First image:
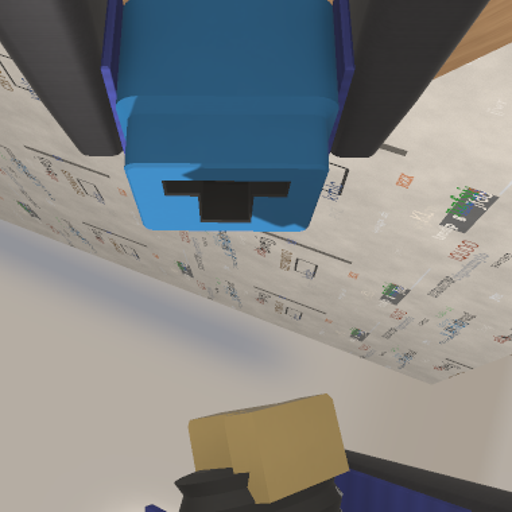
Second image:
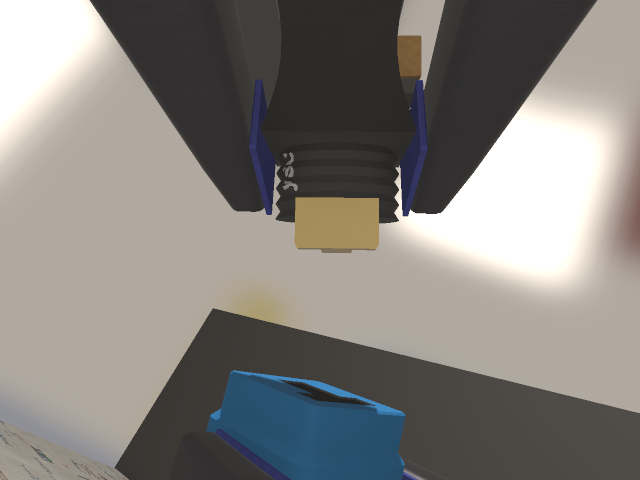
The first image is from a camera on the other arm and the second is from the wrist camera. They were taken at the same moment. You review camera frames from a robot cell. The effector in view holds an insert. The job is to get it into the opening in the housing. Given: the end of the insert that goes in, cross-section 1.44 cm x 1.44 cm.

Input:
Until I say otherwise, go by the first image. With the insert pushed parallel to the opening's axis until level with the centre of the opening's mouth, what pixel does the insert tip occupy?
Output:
[245, 205]
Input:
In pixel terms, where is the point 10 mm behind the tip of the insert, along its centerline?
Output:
[264, 500]
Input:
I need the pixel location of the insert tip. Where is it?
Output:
[246, 409]
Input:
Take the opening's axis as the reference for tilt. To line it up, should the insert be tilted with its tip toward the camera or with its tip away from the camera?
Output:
Tilt it 5.8° with its tip away from the camera.
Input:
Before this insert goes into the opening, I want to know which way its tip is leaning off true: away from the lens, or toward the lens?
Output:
Toward the lens
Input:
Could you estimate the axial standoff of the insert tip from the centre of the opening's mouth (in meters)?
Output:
0.0254
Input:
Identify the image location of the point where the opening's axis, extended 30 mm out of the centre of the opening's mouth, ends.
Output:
[223, 451]
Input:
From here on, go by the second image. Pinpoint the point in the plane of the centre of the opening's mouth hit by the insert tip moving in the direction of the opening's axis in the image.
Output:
[304, 389]
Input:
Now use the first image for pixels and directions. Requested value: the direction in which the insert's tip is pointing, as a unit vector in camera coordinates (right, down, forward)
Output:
[-0.19, -0.94, 0.28]
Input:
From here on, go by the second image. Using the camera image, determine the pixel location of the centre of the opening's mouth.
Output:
[317, 391]
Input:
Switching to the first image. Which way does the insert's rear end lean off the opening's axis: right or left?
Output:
right
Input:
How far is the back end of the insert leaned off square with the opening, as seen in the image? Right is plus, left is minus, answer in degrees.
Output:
11.8°
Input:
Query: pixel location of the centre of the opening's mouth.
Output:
[225, 203]
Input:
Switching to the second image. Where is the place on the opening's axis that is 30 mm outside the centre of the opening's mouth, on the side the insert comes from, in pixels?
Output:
[354, 231]
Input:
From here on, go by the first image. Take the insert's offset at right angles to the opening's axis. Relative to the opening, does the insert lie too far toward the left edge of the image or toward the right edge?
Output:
It lies too far toward the right edge.
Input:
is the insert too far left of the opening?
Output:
no
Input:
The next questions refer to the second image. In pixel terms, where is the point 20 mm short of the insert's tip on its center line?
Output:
[337, 144]
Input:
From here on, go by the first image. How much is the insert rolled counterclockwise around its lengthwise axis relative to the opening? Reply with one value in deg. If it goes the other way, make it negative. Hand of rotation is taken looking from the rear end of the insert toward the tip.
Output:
-45.8
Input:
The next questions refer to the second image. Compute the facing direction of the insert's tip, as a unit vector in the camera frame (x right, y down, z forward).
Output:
[-0.02, 1.00, -0.08]
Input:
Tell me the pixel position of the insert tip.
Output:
[336, 250]
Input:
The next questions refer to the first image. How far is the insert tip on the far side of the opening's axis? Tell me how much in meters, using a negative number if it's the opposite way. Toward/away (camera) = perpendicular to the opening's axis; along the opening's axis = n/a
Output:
0.0009
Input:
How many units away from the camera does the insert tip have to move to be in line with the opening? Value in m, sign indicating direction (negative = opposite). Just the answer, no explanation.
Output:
-0.0009
